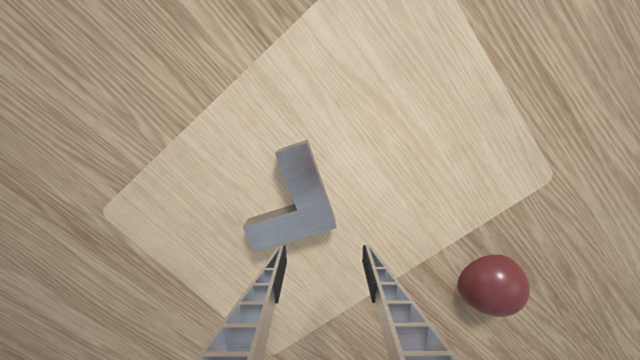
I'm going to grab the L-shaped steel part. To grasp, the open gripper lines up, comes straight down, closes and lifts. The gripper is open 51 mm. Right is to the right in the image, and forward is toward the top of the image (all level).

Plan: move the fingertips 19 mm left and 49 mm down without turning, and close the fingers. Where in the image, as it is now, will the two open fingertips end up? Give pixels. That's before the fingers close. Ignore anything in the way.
[272, 220] and [332, 219]

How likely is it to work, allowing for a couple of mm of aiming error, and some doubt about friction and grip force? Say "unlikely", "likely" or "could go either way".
unlikely
